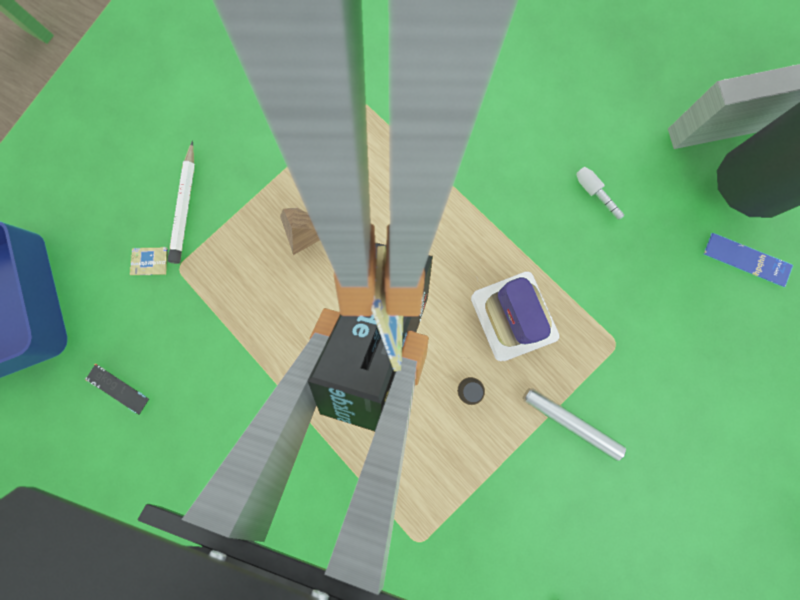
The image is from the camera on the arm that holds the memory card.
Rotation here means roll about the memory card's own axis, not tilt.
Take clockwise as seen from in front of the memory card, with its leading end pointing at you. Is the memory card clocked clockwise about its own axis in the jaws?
No
